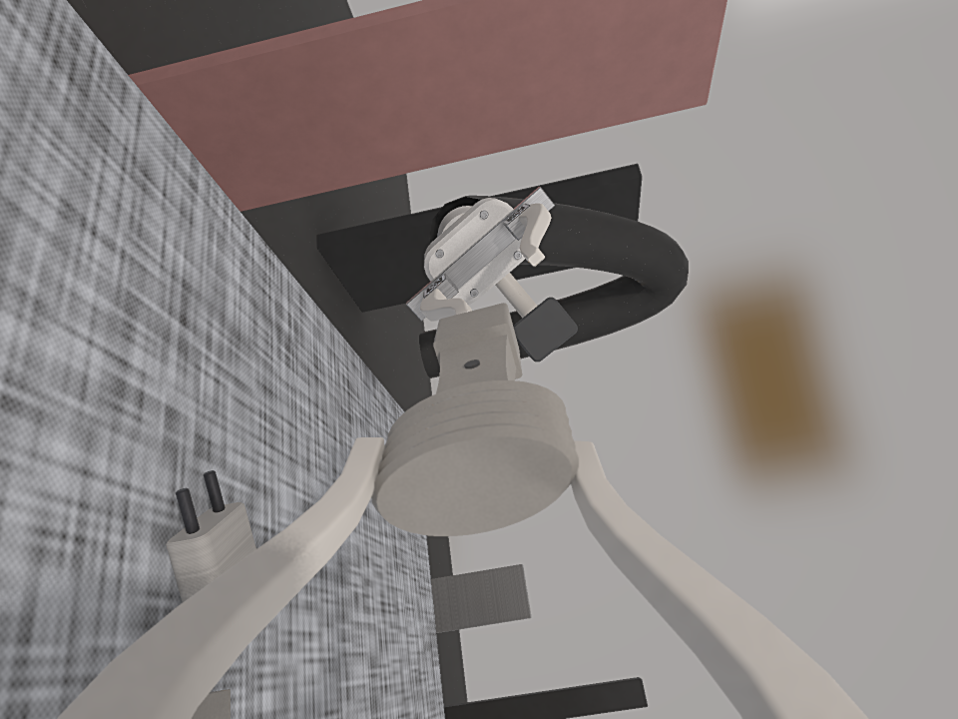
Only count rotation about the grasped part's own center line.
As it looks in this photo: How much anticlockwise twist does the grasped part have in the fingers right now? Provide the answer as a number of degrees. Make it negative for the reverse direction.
16.2

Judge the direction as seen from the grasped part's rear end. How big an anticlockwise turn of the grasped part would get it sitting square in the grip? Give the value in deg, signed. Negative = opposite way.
-16.2

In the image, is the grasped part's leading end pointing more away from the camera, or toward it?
away
